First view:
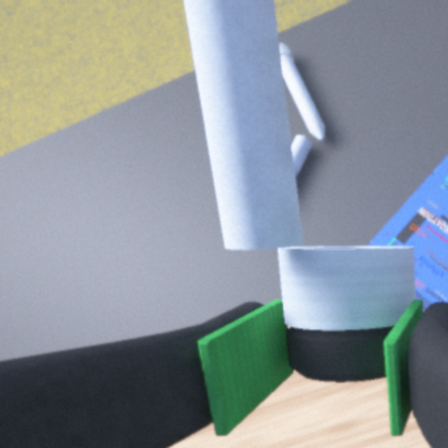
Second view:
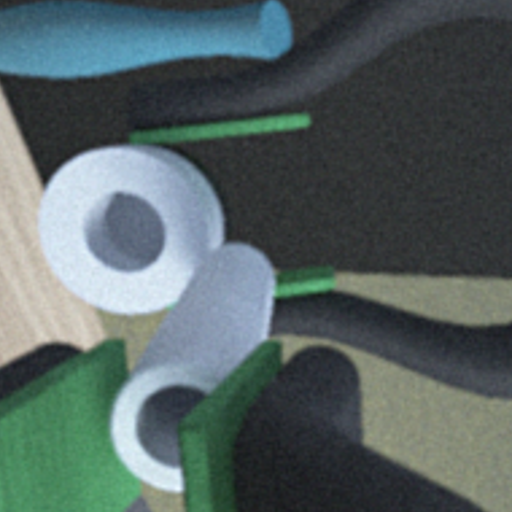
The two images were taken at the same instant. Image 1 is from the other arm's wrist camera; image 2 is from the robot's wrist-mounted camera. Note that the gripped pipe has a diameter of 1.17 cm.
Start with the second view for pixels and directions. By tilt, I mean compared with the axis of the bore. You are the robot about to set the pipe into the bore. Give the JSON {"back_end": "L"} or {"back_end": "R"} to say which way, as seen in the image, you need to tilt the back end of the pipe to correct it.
{"back_end": "L"}
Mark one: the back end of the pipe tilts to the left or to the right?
right
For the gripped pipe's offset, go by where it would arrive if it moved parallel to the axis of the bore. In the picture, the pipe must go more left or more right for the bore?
More left
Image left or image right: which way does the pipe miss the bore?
Image right
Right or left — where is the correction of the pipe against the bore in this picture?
Left
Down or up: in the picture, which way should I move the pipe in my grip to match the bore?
up
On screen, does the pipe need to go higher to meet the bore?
Yes
